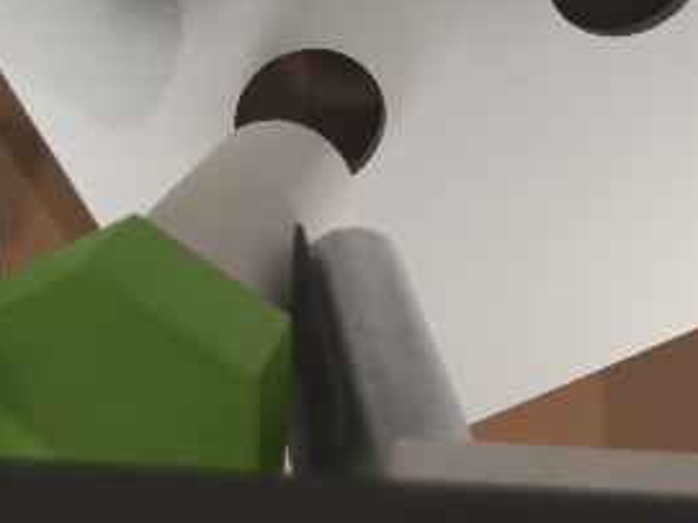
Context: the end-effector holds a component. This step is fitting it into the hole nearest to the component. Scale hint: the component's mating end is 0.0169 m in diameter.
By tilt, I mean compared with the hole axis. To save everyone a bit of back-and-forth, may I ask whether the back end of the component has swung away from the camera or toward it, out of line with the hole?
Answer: Toward
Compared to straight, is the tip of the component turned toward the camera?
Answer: No
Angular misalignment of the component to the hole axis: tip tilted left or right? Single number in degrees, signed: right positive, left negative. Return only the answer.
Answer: 15
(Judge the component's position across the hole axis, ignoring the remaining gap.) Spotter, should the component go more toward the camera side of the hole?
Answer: Yes
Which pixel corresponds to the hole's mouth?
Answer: [309, 121]
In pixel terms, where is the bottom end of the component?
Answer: [276, 196]
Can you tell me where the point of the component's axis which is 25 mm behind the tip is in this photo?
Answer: [214, 277]
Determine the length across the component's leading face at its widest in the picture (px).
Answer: 157
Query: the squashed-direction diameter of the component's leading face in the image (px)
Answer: 145
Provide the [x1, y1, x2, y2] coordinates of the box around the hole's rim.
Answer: [234, 48, 385, 190]
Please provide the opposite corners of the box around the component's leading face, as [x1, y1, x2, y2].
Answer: [201, 120, 354, 269]
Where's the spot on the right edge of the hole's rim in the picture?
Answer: [384, 101]
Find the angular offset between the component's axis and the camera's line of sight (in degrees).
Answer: 21
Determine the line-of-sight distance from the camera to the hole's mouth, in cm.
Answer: 14.3 cm
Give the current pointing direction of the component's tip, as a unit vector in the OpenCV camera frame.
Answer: [0.36, -0.32, 0.88]
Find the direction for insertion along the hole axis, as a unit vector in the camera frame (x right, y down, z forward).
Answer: [0.06, -0.42, 0.91]
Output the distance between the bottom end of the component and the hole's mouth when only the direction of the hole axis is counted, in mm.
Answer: 12
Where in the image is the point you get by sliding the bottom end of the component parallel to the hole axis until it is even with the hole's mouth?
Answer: [268, 157]
